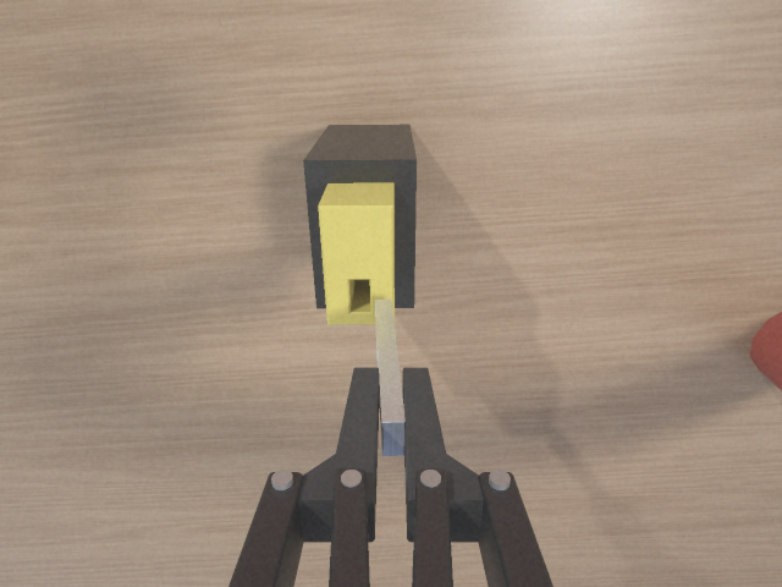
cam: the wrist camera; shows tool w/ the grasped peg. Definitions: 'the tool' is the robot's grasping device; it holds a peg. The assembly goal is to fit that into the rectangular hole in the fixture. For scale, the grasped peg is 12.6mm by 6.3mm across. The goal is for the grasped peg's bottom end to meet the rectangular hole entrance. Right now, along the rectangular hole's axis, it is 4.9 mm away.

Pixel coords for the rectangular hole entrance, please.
(359, 296)

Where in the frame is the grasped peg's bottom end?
(383, 313)

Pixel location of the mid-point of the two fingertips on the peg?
(390, 385)

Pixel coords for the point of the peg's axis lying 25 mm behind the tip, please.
(386, 350)

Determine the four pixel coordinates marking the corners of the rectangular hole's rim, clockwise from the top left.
(348, 280), (369, 280), (370, 312), (350, 313)

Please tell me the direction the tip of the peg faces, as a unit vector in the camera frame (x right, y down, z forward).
[-0.05, -0.48, 0.88]

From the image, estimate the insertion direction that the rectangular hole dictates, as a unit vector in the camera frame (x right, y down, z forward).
[0.00, -0.46, 0.89]

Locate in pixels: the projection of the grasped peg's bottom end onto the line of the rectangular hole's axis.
(359, 303)

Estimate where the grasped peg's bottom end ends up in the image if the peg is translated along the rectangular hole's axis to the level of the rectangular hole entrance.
(383, 307)

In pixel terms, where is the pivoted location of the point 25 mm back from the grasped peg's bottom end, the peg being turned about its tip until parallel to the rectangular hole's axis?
(382, 349)

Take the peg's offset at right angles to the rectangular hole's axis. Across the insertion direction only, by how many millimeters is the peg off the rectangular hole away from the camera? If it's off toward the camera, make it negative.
+3.7 mm

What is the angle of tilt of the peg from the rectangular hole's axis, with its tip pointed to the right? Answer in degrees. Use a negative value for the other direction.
-3

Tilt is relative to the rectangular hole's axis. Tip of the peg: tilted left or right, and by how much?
Left by 3°

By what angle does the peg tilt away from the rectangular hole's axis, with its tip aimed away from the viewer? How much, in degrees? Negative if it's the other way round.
-1

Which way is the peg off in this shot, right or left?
It's off to the right.

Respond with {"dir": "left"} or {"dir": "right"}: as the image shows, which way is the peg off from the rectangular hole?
{"dir": "right"}
